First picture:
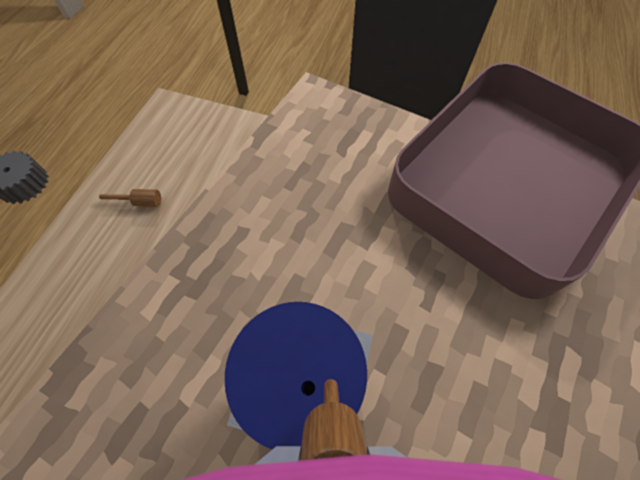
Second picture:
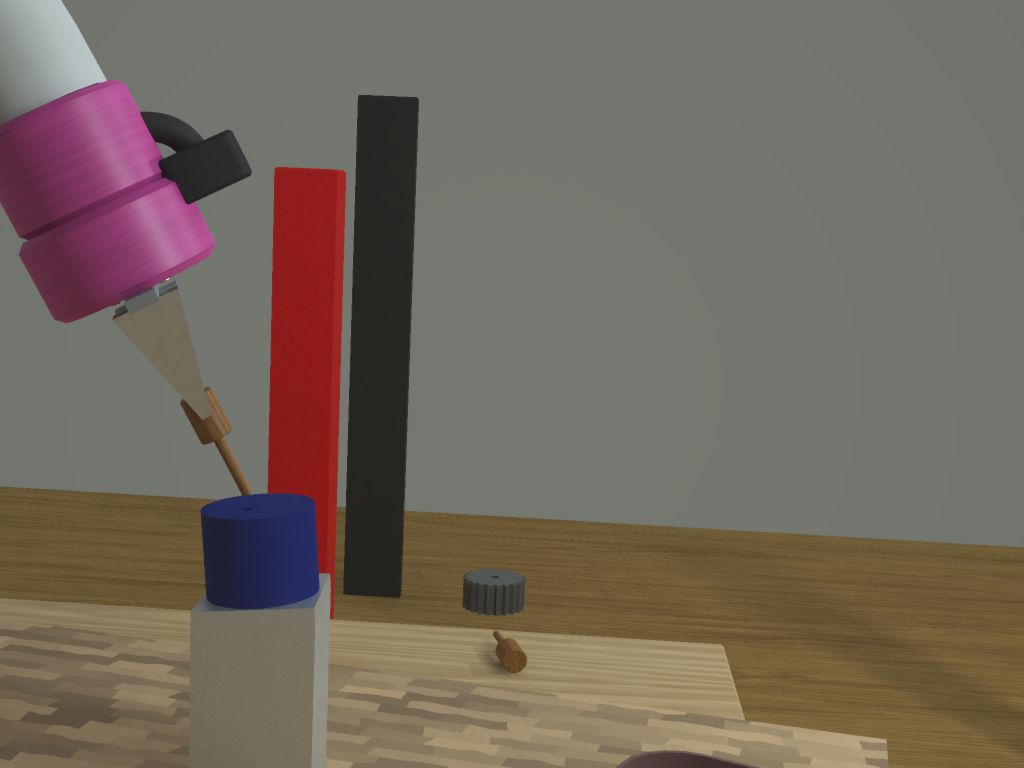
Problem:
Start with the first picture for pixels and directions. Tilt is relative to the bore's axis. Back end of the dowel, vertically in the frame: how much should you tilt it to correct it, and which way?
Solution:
23.2°, up
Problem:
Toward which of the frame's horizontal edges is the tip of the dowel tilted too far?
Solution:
Toward the top edge
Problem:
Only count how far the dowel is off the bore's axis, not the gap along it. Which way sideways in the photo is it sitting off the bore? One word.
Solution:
right
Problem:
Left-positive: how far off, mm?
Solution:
-9 mm
